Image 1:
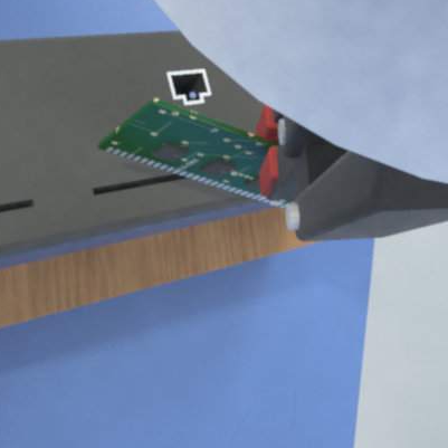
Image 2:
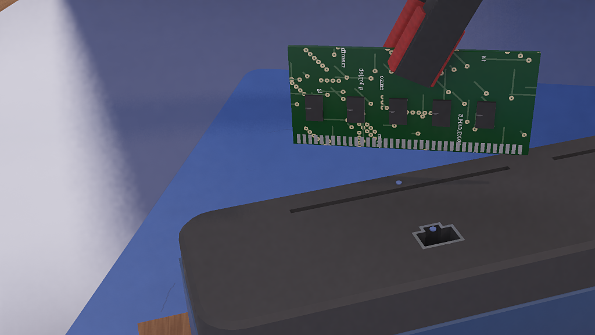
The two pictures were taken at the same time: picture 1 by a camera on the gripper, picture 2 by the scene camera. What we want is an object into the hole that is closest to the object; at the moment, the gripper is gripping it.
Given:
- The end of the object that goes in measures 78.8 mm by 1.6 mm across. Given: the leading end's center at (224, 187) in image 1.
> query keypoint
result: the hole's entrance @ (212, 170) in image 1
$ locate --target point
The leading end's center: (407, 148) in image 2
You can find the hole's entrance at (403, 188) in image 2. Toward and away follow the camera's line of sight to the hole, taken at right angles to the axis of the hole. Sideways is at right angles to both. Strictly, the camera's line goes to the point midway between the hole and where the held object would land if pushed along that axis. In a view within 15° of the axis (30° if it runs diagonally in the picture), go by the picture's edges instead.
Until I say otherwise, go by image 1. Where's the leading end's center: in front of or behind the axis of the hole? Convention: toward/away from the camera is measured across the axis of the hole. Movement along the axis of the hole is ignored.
In front
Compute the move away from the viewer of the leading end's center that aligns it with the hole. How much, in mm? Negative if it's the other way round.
5.7
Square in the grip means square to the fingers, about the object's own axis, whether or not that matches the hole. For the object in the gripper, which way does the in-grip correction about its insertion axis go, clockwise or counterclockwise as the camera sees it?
counterclockwise
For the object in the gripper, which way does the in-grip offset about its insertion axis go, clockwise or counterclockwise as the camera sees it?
clockwise
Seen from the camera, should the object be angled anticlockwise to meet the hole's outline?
Yes
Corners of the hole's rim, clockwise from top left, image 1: (96, 187), (306, 150), (308, 156), (98, 194)
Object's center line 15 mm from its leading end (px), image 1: (252, 174)
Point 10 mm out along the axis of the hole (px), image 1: (228, 162)
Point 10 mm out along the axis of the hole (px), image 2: (403, 163)
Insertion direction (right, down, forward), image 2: [0.05, 0.85, 0.52]
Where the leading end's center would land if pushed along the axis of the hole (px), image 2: (406, 175)
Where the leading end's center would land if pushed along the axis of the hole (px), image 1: (206, 195)
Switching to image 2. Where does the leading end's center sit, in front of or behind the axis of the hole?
Behind
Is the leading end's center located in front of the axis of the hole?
No
